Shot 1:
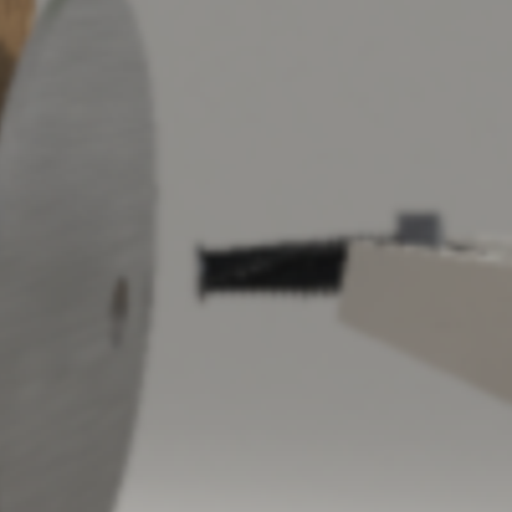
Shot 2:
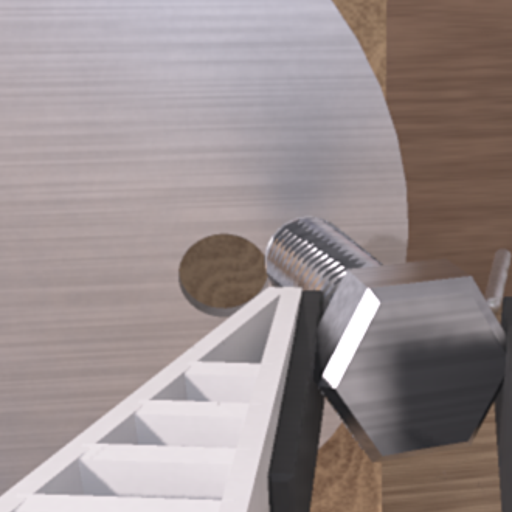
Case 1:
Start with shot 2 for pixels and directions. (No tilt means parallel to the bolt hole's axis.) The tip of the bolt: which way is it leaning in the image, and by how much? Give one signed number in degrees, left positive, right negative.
11°
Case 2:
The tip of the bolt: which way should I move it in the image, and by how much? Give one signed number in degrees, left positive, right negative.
-11°
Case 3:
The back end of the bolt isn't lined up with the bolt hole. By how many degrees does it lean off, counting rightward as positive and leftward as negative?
+11°
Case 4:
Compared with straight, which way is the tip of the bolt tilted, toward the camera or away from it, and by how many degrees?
Away from the camera, 6°
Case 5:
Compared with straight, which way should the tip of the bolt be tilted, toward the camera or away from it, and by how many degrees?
Toward the camera, 6°
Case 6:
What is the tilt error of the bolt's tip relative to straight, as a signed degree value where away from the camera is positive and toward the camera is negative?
+6°
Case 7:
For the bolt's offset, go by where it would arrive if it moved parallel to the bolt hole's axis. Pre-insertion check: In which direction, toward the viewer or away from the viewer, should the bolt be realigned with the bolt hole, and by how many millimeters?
Away from the viewer, 6.3 mm
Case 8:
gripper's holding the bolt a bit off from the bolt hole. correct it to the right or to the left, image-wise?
to the left
